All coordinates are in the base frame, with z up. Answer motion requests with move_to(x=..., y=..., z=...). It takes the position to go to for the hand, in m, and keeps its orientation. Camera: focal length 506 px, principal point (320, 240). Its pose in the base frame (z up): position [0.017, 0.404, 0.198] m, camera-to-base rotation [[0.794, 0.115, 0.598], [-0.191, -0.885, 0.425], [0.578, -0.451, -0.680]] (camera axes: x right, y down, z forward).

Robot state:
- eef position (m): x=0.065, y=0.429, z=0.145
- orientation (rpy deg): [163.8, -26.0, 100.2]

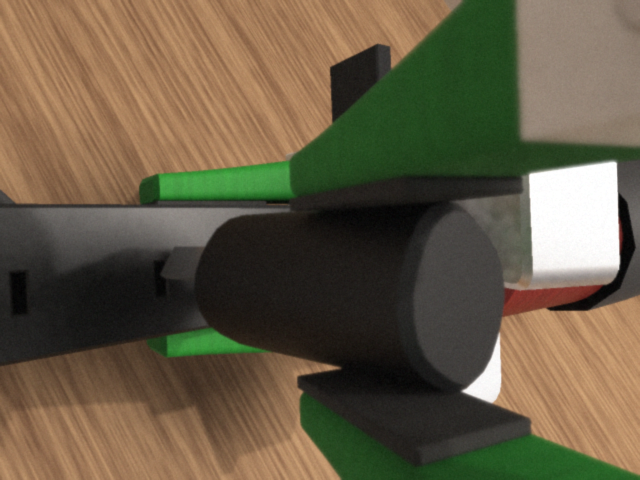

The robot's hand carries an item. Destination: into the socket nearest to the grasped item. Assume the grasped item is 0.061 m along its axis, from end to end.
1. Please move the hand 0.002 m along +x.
move_to(x=0.067, y=0.429, z=0.145)
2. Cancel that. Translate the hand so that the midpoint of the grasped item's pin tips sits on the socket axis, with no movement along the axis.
move_to(x=0.065, y=0.429, z=0.145)
